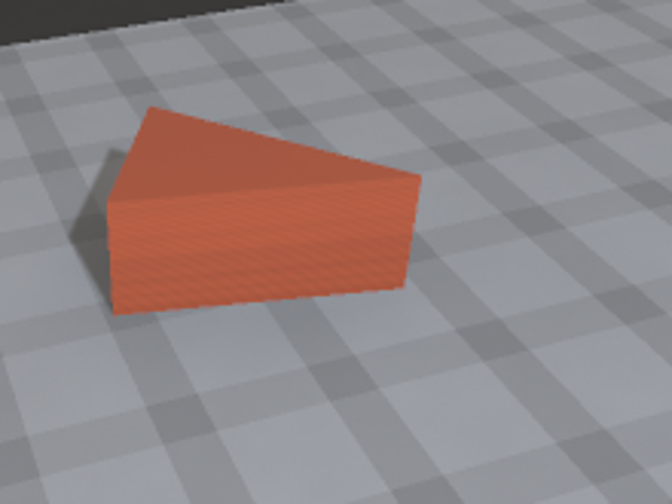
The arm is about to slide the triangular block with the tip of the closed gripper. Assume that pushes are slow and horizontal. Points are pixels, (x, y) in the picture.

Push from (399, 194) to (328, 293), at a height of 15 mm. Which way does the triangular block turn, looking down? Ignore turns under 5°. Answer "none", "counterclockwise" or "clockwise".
clockwise
